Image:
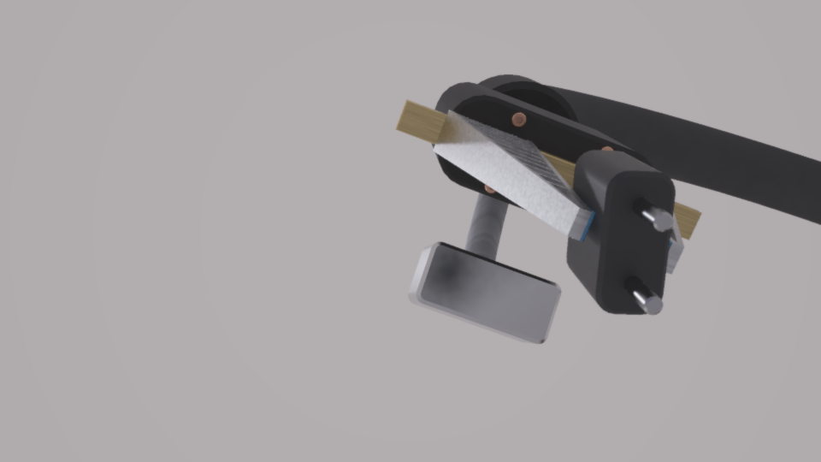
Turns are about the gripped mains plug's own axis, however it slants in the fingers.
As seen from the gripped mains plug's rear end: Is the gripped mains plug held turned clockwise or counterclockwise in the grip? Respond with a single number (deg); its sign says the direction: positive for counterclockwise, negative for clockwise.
-18
